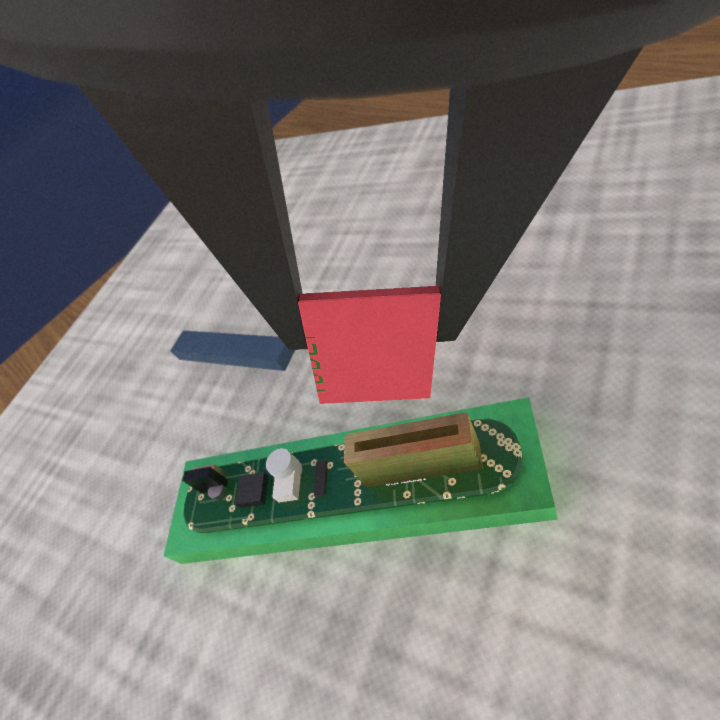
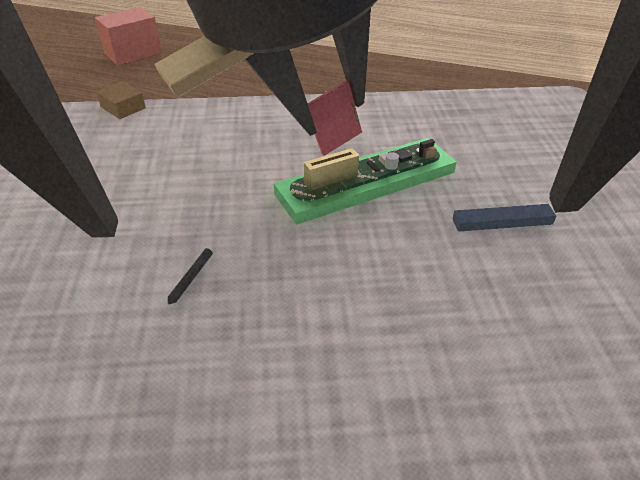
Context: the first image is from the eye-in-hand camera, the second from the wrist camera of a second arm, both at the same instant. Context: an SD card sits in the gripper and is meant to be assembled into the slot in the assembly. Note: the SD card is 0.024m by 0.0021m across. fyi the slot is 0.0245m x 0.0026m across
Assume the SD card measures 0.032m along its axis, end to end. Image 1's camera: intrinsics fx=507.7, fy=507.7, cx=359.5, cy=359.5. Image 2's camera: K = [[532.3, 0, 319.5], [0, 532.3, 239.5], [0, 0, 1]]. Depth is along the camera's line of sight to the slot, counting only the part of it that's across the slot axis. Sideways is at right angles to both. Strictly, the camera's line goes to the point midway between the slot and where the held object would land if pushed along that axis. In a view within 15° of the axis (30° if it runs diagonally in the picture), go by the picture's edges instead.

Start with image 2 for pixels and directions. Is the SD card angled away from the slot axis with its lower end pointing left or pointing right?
right

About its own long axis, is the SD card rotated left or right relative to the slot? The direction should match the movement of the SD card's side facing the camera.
right

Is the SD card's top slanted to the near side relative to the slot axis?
yes

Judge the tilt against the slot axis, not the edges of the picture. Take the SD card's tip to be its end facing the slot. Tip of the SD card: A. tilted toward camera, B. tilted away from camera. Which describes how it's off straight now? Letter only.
B

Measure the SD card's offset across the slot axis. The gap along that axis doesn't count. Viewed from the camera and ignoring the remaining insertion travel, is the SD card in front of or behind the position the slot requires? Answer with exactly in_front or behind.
in_front
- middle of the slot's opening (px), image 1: x=404, y=438
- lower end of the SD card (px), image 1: x=374, y=397
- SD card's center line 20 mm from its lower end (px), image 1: x=371, y=338
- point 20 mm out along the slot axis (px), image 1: x=375, y=392
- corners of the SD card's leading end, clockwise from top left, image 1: x=319, y=396, x=429, y=390, x=430, y=398, x=319, y=404
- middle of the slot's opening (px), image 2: x=331, y=158
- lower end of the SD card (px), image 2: x=342, y=143
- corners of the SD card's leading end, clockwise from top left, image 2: x=321, y=154, x=360, y=130, x=362, y=132, x=323, y=156
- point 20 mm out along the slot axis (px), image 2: x=332, y=125
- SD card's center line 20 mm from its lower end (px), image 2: x=332, y=113
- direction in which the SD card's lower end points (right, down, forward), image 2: [0.27, 0.60, 0.76]
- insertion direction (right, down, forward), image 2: [-0.01, 0.73, 0.69]
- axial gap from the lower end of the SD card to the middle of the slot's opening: 11.4 mm
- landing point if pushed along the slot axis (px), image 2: x=341, y=161
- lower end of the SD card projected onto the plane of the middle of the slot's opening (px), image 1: x=390, y=422
